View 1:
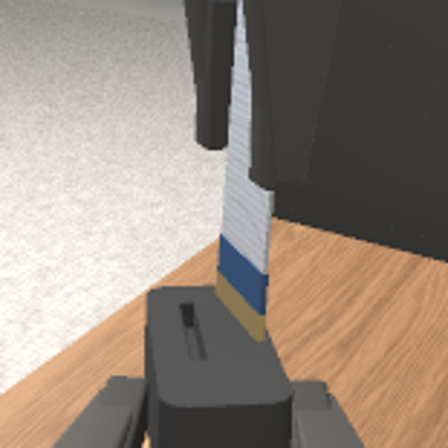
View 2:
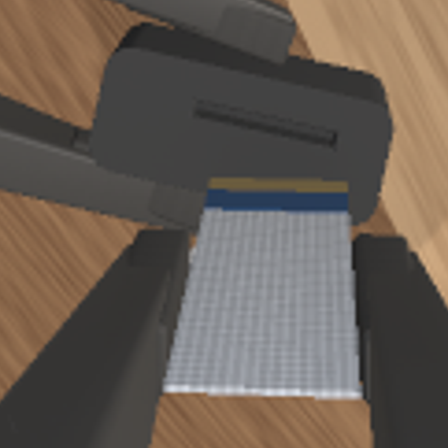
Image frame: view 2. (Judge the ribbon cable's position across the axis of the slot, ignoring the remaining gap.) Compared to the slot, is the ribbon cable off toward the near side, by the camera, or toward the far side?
Toward the far side, 7.7 mm.
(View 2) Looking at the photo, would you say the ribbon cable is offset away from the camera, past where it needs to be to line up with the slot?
Yes
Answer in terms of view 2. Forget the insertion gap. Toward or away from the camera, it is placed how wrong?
Too far away from the camera
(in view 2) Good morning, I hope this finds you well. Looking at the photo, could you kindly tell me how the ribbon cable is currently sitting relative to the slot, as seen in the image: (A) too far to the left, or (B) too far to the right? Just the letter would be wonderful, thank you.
B
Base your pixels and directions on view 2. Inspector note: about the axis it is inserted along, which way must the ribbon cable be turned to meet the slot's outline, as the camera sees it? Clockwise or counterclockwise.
clockwise
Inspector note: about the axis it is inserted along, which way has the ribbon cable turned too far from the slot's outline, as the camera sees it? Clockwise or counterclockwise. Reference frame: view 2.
counterclockwise
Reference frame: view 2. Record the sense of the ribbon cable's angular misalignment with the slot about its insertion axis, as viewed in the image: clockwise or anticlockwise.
anticlockwise
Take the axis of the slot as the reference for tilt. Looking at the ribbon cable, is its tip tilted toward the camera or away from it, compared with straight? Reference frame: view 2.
toward
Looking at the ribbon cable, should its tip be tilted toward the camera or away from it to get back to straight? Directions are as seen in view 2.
away
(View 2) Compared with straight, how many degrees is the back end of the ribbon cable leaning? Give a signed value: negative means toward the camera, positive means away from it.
+2.6°
